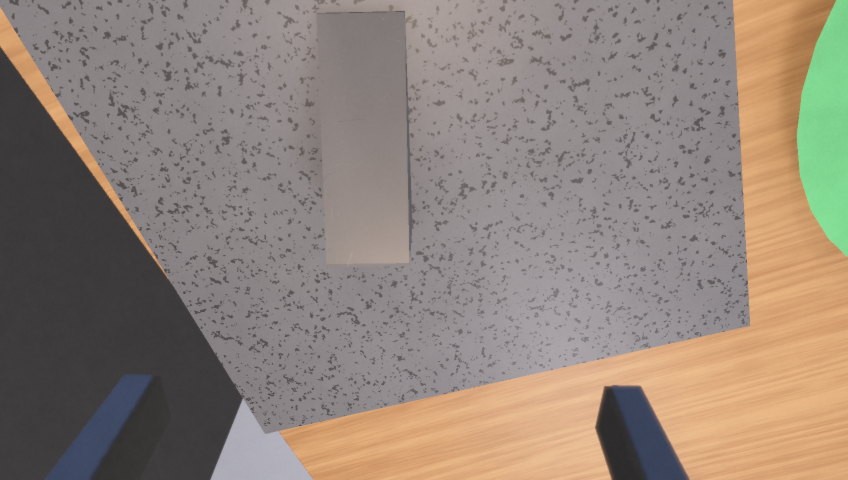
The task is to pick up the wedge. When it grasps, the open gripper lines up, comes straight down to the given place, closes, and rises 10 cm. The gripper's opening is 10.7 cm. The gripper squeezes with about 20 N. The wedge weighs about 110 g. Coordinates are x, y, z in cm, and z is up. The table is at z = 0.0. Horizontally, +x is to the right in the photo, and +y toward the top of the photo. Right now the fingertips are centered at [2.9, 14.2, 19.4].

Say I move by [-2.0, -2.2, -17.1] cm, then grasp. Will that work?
Yes

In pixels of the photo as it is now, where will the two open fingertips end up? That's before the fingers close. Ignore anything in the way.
[269, 193] and [472, 198]
